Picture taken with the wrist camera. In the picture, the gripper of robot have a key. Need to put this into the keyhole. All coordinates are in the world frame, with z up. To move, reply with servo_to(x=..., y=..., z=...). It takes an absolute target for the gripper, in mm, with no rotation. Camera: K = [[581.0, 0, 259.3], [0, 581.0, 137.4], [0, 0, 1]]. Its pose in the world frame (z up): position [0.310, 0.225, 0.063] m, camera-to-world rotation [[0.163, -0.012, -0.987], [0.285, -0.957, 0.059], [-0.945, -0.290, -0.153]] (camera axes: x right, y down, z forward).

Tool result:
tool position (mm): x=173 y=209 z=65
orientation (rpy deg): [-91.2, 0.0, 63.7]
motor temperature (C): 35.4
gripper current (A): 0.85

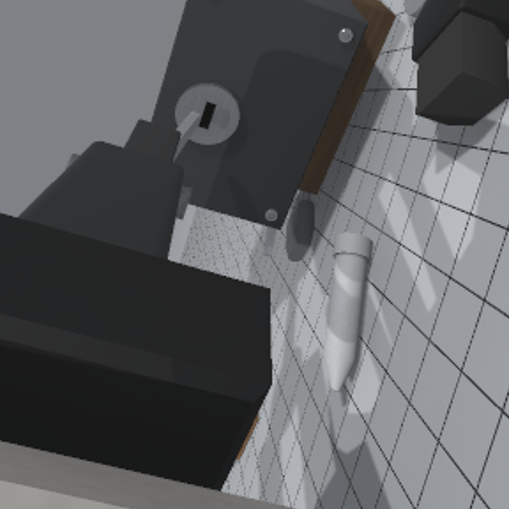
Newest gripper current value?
0.85 A
